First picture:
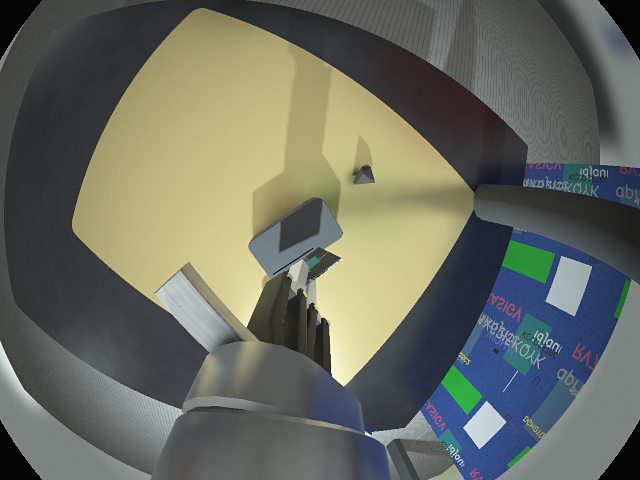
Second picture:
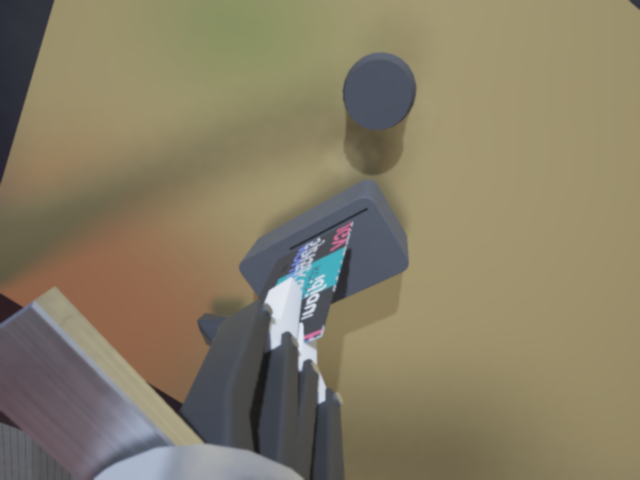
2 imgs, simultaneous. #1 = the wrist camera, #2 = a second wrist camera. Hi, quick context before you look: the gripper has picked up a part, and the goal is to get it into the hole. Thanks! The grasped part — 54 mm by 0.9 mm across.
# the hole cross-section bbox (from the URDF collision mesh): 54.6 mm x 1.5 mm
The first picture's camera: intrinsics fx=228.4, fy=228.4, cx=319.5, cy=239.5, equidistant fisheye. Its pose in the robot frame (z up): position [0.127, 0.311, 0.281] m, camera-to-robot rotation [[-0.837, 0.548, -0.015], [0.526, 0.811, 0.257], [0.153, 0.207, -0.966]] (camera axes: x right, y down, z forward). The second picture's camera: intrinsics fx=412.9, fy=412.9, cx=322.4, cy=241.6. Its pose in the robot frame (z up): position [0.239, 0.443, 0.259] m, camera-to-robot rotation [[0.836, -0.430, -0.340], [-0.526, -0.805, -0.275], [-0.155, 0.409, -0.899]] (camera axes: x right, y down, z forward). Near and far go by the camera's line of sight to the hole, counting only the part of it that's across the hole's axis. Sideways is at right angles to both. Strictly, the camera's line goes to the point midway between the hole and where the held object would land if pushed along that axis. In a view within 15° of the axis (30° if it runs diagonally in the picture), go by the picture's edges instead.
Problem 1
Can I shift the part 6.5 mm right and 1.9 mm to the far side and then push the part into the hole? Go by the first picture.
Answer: No. That move goes the wrong way. Tilt the part's back end 3° left and 8° to the far side, pivoting on its leading end. Roll it 2° clockwise, as seen from its back end. Move the part 6.5 mm left and 1.9 mm to the far side. Then slide it straight in.

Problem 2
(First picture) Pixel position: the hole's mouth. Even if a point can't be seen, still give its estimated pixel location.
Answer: (292, 261)

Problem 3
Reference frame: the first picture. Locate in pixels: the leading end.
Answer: (298, 262)

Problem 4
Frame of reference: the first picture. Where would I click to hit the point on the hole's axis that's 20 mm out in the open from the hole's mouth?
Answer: (293, 267)

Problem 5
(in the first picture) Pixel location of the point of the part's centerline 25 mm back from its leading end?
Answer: (301, 266)

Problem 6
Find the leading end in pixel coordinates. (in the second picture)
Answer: (313, 241)

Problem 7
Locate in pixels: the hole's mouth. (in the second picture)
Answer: (327, 230)

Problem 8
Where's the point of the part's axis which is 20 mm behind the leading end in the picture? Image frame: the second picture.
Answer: (305, 262)

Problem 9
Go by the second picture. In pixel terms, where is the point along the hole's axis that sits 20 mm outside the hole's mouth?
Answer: (321, 244)

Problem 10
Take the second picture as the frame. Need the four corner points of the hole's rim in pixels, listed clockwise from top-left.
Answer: (290, 248), (365, 208), (367, 210), (291, 250)

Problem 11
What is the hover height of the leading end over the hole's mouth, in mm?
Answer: 11.9

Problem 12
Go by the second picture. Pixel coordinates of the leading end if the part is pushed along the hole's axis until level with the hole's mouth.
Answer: (316, 233)

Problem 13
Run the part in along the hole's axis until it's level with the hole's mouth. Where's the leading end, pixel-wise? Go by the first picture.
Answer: (298, 259)

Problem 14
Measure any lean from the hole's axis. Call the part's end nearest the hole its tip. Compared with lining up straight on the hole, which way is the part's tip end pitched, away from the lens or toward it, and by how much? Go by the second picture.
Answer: Toward the lens, 9°

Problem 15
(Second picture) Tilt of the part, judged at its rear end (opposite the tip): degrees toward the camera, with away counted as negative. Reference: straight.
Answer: -9°

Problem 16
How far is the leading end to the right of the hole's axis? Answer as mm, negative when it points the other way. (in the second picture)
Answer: -4.8

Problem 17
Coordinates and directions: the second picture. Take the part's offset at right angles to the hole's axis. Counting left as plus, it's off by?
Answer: 4.8 mm
